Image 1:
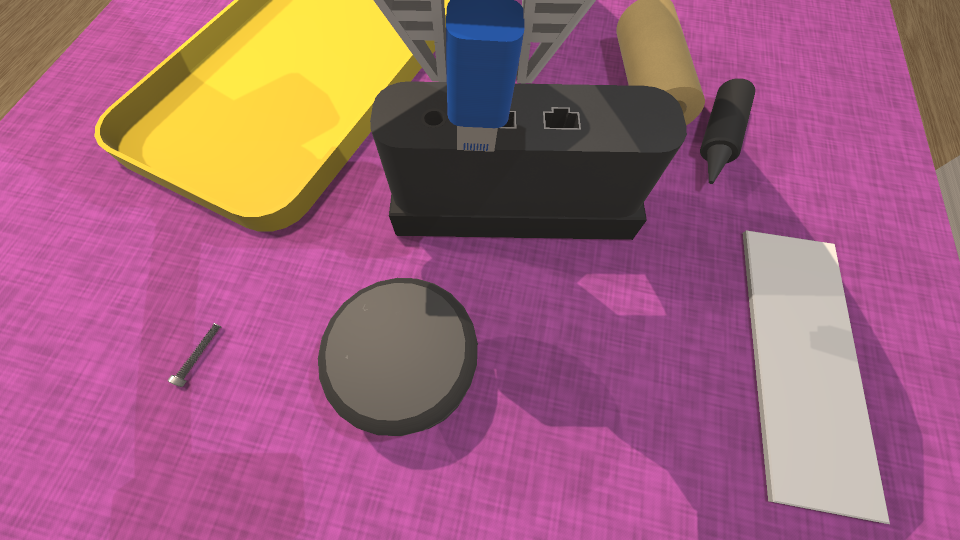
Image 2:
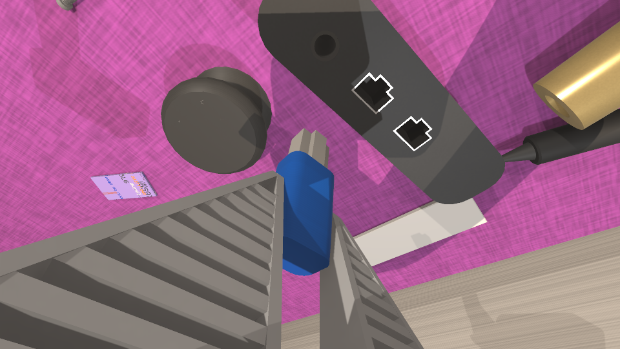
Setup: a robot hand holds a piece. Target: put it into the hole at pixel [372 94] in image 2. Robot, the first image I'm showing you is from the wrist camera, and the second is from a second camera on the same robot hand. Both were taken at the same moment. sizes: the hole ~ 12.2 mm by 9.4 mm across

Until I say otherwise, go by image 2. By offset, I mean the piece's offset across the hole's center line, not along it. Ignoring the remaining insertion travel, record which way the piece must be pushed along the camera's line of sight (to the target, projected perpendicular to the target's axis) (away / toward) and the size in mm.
Toward, 9.5 mm

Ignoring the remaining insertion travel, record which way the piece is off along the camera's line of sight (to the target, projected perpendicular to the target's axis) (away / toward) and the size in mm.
Away, 9.5 mm

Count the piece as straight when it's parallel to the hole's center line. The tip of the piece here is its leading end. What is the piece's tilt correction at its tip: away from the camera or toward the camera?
The tip needs 6.2° away from the camera.

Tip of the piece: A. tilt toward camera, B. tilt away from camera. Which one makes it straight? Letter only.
B

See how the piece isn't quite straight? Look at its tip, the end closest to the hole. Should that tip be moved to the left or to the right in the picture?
Left

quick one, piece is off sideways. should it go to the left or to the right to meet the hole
to the right

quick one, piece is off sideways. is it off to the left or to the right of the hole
to the left
